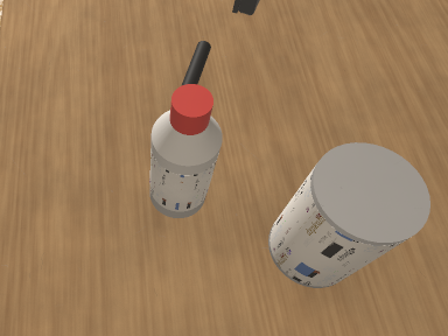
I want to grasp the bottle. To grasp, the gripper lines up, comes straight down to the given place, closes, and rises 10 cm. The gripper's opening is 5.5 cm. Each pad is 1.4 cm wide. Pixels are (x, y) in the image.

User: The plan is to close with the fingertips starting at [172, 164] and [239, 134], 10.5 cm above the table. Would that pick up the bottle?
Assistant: No
